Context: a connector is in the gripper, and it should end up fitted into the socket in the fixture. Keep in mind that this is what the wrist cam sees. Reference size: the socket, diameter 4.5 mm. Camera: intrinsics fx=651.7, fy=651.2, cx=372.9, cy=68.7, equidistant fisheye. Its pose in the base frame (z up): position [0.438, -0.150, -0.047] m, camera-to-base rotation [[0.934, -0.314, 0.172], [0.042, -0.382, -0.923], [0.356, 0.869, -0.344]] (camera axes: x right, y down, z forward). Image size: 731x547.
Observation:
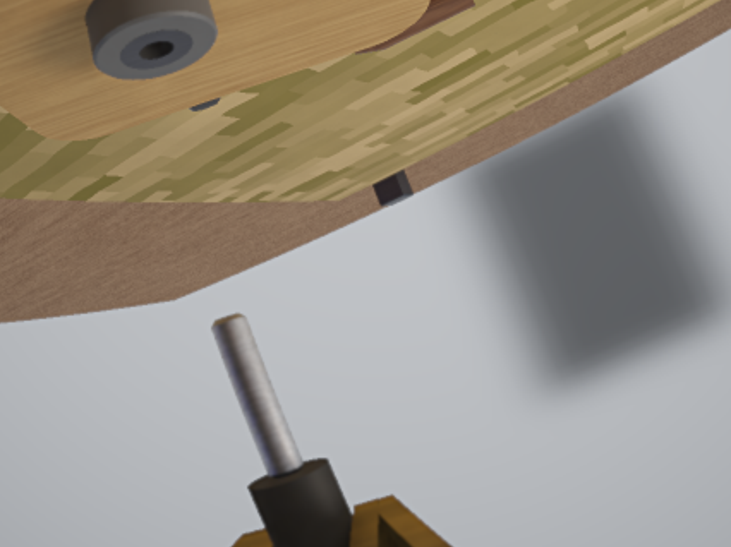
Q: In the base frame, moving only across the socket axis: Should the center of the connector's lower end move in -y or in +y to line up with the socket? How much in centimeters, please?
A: 0.26 cm -y
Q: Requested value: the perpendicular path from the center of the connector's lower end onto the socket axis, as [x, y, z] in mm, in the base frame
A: [0.6, -2.6, 0.0]
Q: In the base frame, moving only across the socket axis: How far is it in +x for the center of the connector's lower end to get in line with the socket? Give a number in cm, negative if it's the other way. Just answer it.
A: 0.06
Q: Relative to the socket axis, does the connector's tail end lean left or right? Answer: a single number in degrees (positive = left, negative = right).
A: -1
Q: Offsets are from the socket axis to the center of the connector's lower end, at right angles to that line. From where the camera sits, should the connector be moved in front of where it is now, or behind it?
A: behind
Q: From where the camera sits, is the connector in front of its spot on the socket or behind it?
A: in front
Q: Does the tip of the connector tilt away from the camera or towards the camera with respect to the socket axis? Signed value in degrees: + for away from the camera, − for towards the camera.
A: 0
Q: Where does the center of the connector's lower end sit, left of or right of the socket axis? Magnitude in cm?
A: 0.10 cm left
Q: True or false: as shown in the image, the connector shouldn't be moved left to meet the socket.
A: True
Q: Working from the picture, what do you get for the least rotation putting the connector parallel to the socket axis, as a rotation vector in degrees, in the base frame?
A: [0, -1, 0]
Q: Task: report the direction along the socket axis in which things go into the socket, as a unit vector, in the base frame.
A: [0.00, 0.00, -1.00]
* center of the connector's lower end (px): x=226, y=316
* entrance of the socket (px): x=156, y=50
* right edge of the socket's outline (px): x=173, y=45
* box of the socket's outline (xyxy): [139, 40, 173, 59]
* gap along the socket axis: 3.36 cm
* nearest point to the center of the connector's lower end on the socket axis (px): x=235, y=315
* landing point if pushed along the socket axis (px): x=146, y=42
